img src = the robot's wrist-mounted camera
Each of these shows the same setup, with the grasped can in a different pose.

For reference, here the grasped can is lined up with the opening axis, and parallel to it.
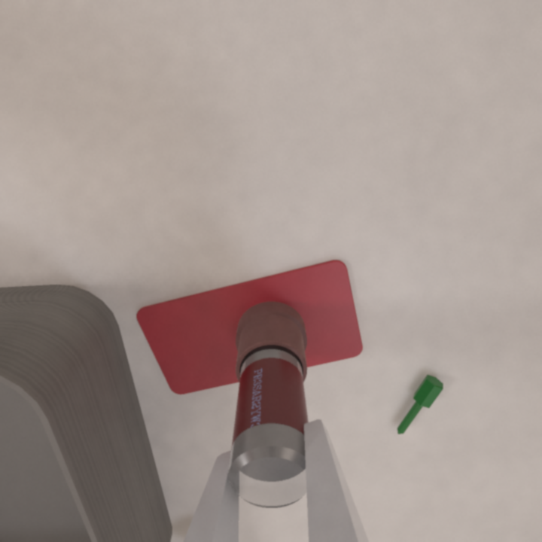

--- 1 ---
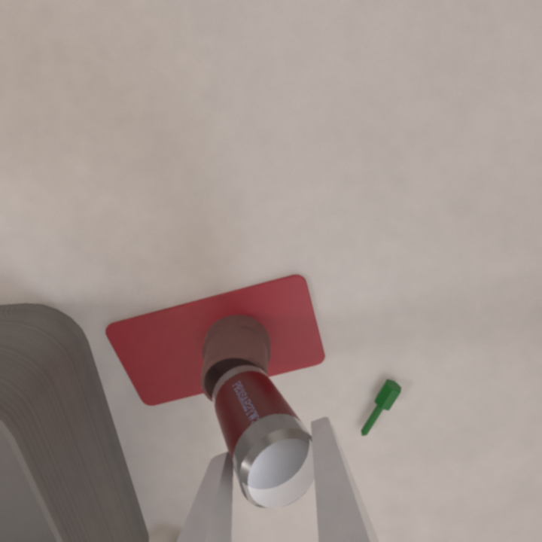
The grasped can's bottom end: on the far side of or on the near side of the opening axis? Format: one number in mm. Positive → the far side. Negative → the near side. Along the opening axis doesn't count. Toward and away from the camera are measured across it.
-1.8
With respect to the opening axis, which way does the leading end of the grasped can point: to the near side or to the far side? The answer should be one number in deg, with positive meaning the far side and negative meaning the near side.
14.7
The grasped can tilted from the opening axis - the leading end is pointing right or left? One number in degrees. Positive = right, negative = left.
-15.2

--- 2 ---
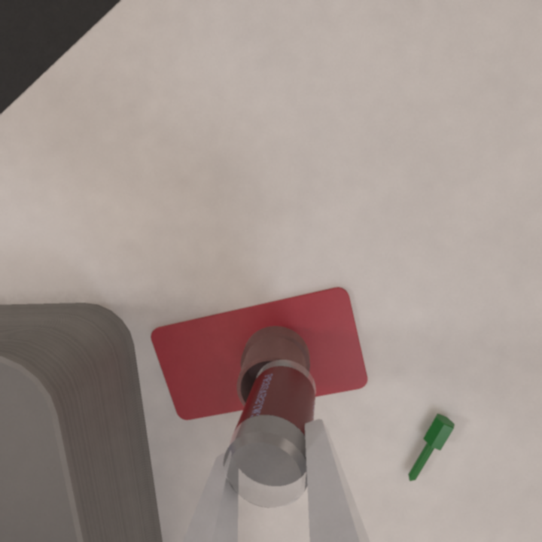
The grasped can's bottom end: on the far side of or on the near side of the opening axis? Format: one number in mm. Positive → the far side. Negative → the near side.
-3.7
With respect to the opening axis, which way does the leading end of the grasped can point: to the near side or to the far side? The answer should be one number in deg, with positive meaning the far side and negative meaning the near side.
0.0
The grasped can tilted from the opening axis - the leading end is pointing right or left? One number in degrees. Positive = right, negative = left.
4.6

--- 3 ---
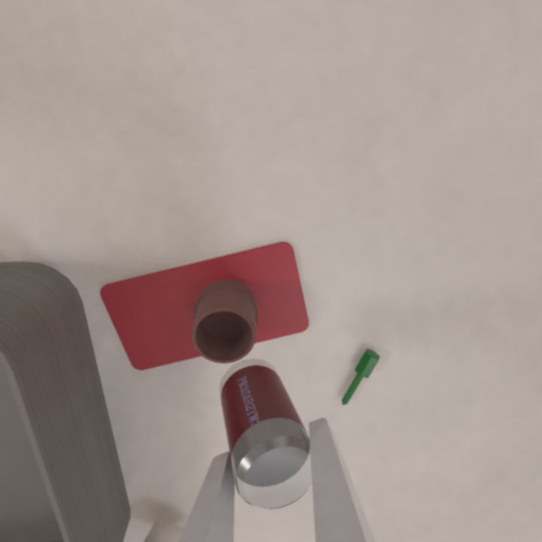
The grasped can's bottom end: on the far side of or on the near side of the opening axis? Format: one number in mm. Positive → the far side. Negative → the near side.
9.2
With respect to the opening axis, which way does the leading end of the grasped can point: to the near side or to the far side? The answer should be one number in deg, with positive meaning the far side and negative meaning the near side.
6.0
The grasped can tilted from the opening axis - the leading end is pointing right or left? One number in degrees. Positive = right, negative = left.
-9.2

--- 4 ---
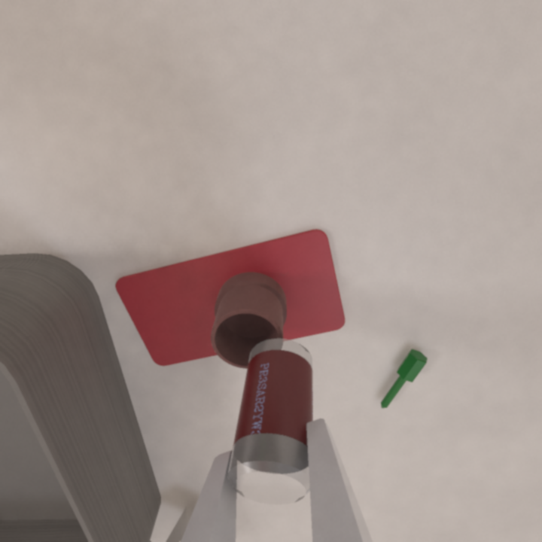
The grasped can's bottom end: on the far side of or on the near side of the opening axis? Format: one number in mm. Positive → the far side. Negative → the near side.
3.6
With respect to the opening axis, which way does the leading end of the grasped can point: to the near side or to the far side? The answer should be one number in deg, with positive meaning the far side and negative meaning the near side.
-11.1
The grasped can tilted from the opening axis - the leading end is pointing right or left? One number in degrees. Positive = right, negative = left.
3.8

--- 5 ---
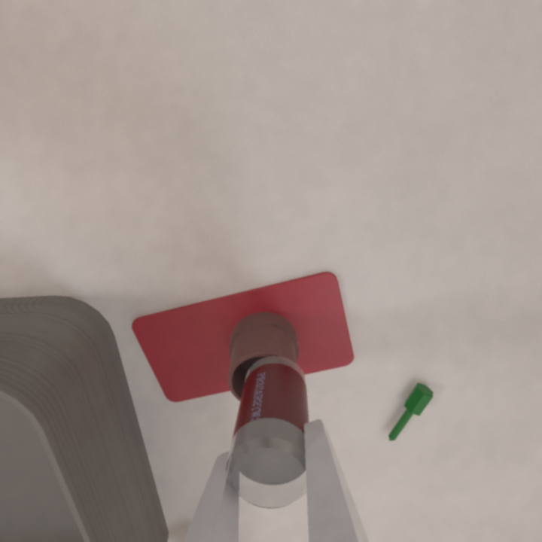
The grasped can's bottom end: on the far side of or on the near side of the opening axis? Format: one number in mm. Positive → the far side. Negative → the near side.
-2.1
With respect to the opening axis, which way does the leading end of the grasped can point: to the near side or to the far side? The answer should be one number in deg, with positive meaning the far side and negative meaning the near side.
7.3
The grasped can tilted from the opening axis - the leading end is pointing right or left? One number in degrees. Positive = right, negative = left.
3.2

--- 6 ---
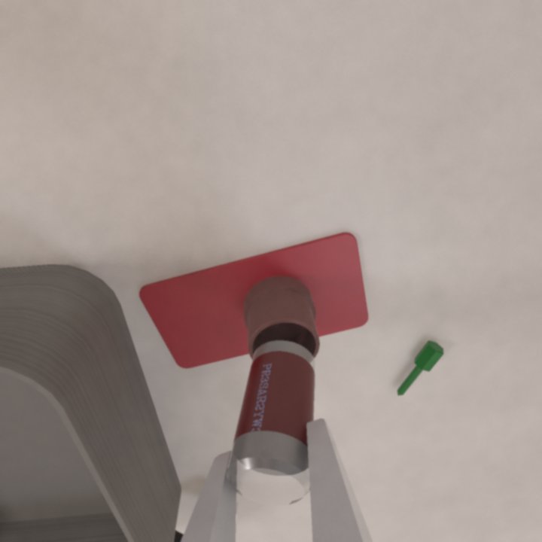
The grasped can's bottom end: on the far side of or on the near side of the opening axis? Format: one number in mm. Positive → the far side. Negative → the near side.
1.8
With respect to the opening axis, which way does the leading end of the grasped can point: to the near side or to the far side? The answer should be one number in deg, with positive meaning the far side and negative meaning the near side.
-2.5
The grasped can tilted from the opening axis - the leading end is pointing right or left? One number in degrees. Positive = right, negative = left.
11.3
